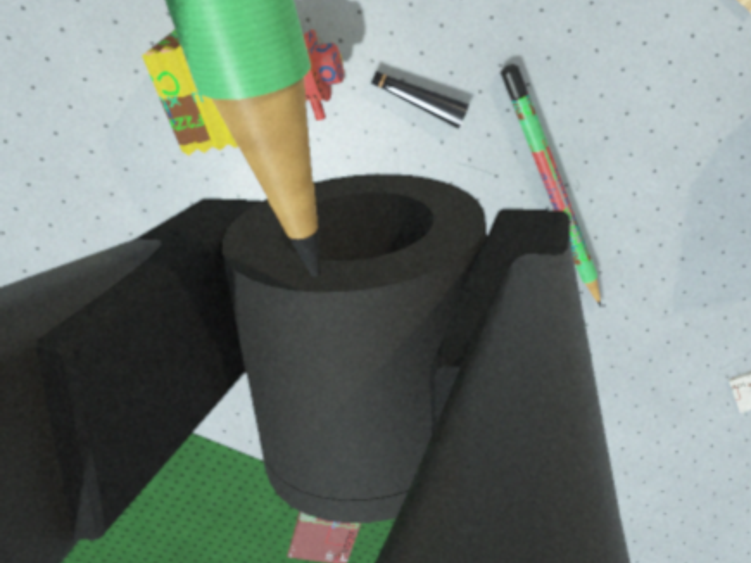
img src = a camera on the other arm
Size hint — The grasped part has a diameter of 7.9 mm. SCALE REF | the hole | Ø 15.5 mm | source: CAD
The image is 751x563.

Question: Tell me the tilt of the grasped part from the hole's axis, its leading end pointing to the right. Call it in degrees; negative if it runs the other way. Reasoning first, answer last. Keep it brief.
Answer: Leading end at [316, 273]
20 mm back along its center line: [248, 55]
If it were straight, that would be at [283, 42]
The difference has a component of 34.8 px to the left
At about 14.66 px/mm, that's 34.8 / 14.66 = 2.4 mm
Its rear end leans asin(2.4 / 20) = 7° that way, so its leading end points to the right
Final answer: 7
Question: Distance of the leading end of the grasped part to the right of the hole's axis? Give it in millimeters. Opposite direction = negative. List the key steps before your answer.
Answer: Leading end at [316, 273], hole at [359, 223]
Gap along the axis ≈ 3.0 mm
Pushed straight in, it lands at [320, 303]
Its miss has a component of 48.2 px to the left
Scale that way ≈ 10.9 px/mm
Offset = 48.2 / 10.9 = 4.4 mm
Final answer: -4.4
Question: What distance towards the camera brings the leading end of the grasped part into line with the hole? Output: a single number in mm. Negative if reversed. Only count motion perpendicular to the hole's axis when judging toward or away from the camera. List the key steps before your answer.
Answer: Leading end at [316, 273], hole at [359, 223]
Gap along the axis ≈ 3.0 mm
Pushed straight in, it lands at [320, 303]
Its miss has a component of 72.6 px nearer to the camera
Scale that way ≈ 5.05 px/mm
Offset = 72.6 / 5.05 = 14.4 mm
Final answer: -14.4
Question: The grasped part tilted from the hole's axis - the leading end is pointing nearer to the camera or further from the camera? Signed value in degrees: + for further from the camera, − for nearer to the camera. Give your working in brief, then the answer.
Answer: If it were straight, the grasped part would be seen about 60° from end-on
It's seen about 54° from end-on
Its rear end leans 60 - 54 = 6° nearer to the camera, so its leading end points further from the camera
Final answer: 6
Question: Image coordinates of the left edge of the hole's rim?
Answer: [281, 234]
